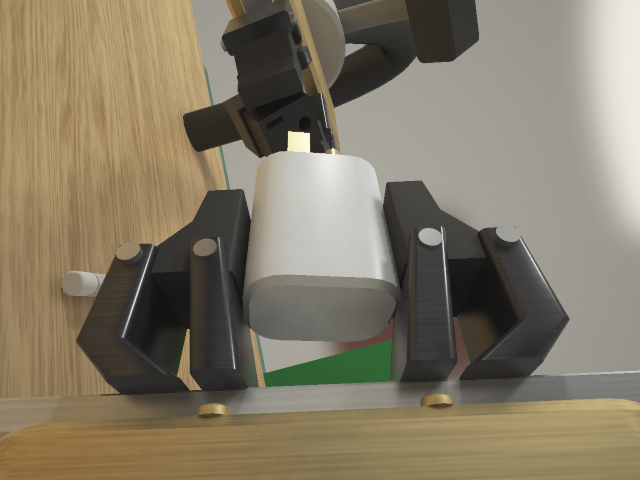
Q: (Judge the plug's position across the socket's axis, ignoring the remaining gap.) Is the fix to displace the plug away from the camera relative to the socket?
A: Yes
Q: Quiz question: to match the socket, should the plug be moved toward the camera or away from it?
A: Away from it
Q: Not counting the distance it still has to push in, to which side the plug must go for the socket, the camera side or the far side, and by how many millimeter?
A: To the far side, 7.5 mm.
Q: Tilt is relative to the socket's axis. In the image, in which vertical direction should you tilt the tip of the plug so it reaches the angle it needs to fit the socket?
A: Down
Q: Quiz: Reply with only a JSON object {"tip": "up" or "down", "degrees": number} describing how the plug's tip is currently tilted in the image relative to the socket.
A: {"tip": "up", "degrees": 29.4}
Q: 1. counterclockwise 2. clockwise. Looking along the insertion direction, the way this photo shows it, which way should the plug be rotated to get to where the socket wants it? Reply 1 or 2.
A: 1
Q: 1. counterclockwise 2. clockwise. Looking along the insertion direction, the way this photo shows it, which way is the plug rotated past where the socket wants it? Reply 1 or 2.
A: 2
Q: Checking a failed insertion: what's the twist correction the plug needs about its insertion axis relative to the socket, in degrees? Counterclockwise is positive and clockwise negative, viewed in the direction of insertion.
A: 23.0°
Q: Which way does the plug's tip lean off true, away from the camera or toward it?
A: Away
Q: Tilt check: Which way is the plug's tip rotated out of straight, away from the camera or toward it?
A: The tip is rotated 12.0° away from the camera.
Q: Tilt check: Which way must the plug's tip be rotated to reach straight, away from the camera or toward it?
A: The tip must be rotated 12.0° toward the camera.
